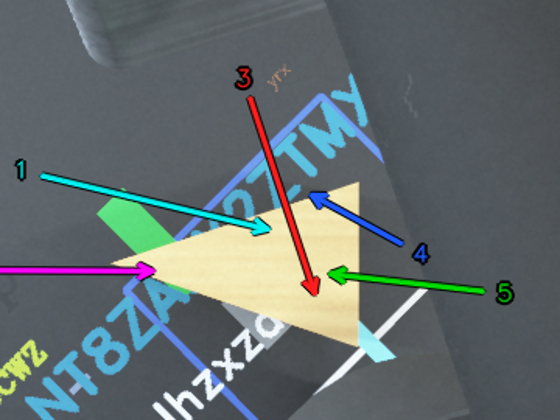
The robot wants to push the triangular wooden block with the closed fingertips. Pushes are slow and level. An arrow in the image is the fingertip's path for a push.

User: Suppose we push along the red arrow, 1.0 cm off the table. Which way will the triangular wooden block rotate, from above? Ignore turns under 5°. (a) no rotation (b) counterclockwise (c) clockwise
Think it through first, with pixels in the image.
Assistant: The push goes from (250, 98) to (314, 292).
In the image, it goes mostly down.
The center of mass is at (271, 263).
The push's line passes right of the center of mass.
Pushing down, right of the center of mass, turns it clockwise.
Answer: c
